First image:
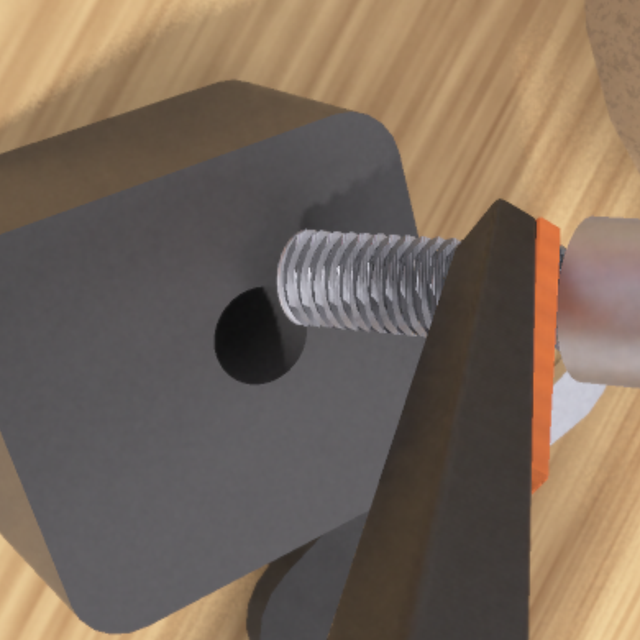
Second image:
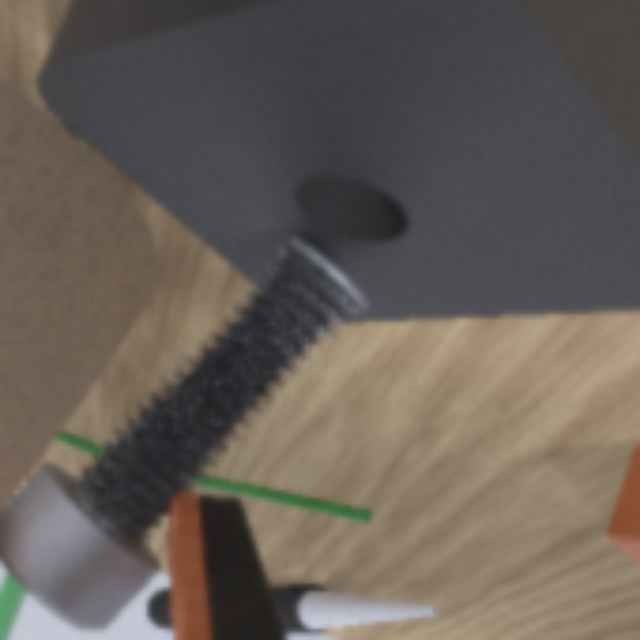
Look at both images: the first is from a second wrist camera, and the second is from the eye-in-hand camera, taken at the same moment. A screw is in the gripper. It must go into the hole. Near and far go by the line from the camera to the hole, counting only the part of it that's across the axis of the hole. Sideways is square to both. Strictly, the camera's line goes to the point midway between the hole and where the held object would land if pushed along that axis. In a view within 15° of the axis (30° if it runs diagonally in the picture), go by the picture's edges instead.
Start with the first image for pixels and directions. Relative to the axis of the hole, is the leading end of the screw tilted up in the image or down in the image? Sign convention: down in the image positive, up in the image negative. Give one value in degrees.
19
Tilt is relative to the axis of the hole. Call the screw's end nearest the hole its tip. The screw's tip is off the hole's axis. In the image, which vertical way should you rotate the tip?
Up
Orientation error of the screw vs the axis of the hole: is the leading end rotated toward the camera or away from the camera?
toward
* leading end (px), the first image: x=302, y=277
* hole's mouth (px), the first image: x=261, y=335
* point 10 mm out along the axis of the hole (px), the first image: x=321, y=368
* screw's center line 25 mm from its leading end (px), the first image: x=589, y=299
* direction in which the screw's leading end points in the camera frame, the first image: [-0.93, -0.10, 0.36]
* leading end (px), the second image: x=331, y=269
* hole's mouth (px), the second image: x=351, y=209
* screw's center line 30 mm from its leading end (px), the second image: x=60, y=562
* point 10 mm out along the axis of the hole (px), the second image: x=302, y=338
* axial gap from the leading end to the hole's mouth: 1.9 mm
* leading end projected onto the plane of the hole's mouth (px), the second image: x=340, y=245
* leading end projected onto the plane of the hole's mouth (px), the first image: x=290, y=272
